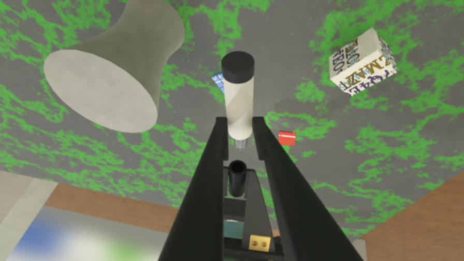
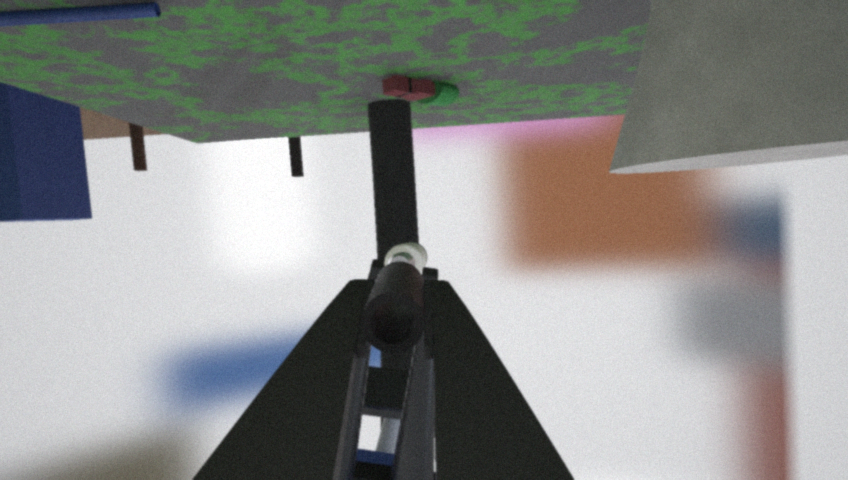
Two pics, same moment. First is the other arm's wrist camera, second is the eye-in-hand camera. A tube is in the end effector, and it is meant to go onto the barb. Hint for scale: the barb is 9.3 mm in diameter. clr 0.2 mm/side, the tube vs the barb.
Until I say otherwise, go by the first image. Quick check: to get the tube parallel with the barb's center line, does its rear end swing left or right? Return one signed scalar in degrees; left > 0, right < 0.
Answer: -4

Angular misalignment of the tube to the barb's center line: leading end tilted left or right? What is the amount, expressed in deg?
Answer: Right, 4°

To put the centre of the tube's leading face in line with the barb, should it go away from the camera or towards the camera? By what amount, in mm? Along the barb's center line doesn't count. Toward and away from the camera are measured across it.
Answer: Away, 3.2 mm

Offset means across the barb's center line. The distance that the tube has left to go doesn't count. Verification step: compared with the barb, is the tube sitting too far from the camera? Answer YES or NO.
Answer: NO

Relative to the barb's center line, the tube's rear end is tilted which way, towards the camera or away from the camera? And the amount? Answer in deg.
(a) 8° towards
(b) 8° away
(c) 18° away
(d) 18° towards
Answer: a
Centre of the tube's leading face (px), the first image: (237, 167)
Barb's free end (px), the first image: (240, 145)
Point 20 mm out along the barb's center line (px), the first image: (241, 159)
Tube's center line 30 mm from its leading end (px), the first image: (236, 187)
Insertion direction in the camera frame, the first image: [-0.05, -0.57, -0.82]
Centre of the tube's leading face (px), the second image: (399, 284)
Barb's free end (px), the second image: (399, 266)
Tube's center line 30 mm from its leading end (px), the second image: (394, 315)
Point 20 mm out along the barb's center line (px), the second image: (393, 270)
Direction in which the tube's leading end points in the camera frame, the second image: [-0.01, -0.15, 0.99]
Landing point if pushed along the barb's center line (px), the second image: (406, 276)
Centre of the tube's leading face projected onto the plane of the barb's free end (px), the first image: (236, 149)

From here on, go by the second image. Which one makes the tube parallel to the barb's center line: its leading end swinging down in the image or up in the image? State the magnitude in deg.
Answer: Down, 8°
